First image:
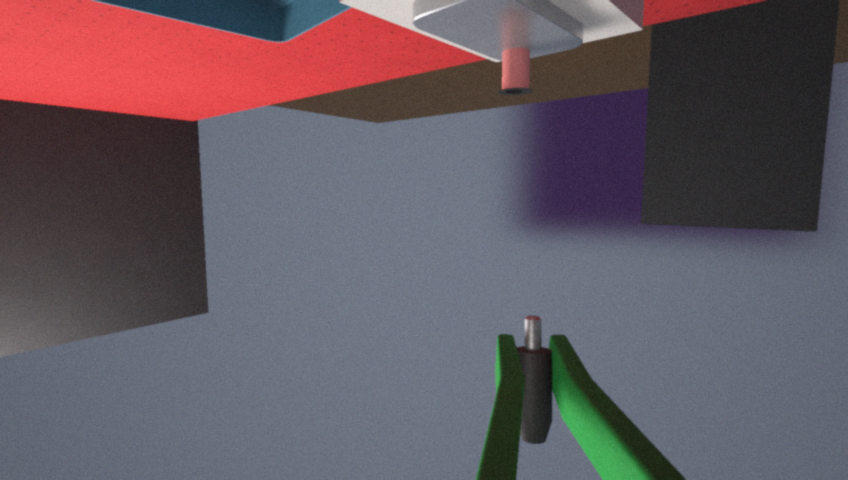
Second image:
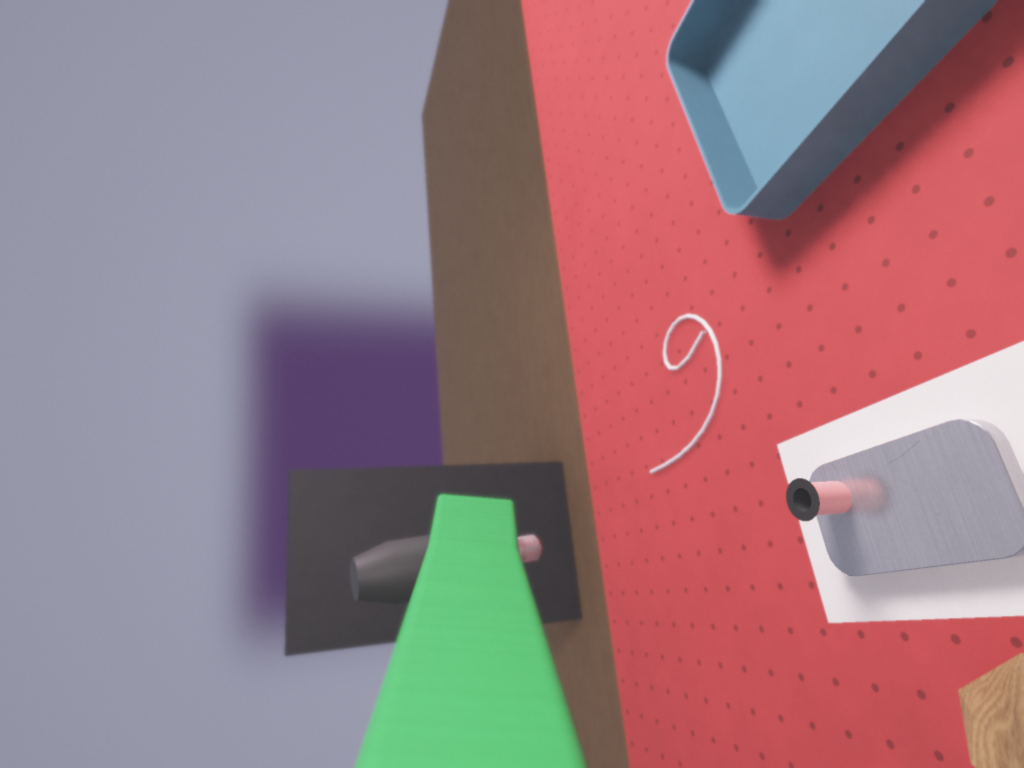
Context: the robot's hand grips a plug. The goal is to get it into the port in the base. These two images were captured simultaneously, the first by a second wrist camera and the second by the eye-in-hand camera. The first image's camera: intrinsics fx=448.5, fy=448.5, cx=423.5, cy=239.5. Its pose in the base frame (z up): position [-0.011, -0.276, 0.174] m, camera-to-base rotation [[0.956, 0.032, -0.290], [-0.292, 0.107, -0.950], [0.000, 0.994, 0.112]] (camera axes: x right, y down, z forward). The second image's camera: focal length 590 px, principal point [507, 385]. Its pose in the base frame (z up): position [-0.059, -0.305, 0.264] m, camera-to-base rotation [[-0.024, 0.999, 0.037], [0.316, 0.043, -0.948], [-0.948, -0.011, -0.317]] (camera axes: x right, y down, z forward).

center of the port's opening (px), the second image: [802, 499]
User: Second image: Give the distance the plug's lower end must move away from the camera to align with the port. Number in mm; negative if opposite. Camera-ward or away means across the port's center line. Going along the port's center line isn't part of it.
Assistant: -3
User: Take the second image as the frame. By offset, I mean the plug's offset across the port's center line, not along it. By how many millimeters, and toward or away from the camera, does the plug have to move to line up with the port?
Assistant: 3 mm toward the camera.
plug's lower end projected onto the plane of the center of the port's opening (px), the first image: [539, 90]
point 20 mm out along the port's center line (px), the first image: [514, 155]
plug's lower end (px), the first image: [533, 316]
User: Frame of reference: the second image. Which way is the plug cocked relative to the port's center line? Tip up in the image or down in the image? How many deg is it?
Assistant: 4.4° up
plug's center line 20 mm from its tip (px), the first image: [533, 377]
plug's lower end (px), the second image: [537, 546]
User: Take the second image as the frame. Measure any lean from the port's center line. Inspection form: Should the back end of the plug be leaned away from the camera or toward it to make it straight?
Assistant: The back end should be leaned 7.0° away from the camera.
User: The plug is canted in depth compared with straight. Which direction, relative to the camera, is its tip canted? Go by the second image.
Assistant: Away from the camera
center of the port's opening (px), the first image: [515, 91]
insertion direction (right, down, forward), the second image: [0.95, 0.01, 0.32]
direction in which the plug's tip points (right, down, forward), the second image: [0.90, -0.03, 0.44]
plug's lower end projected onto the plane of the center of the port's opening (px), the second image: [797, 525]
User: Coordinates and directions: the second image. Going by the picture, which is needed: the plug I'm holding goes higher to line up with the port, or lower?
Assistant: higher
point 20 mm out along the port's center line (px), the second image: [738, 503]
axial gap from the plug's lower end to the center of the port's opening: 73 mm
